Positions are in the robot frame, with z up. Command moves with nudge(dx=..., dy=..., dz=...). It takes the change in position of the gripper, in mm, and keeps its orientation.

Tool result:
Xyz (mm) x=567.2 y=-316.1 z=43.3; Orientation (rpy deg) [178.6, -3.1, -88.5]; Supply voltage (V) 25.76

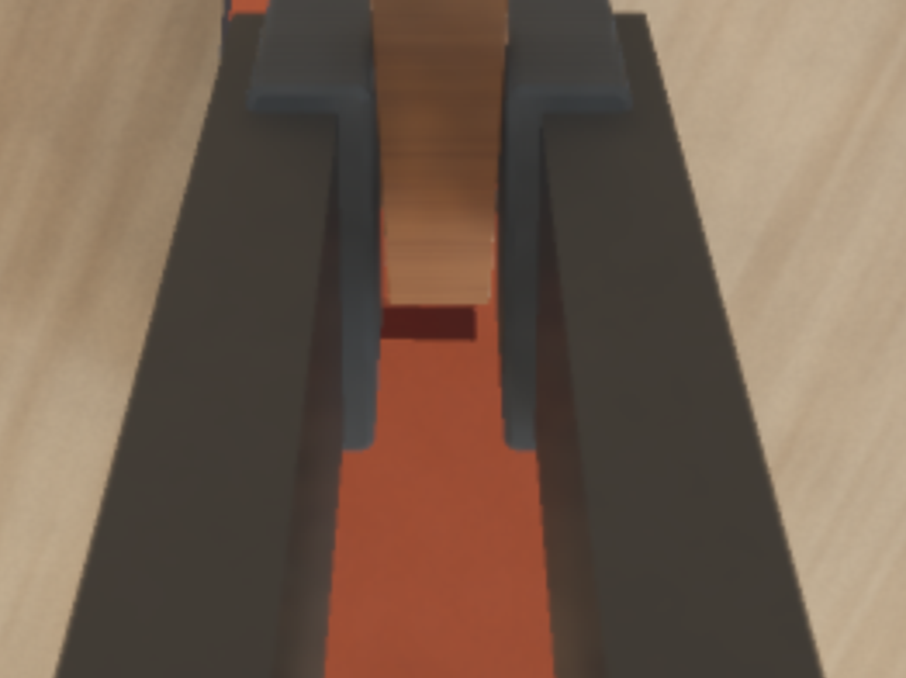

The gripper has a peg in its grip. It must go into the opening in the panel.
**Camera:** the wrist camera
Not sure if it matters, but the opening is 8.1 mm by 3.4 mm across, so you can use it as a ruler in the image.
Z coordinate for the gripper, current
43.3 mm
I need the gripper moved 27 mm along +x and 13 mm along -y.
nudge(dx=27.0, dy=-13.0, dz=0.0)
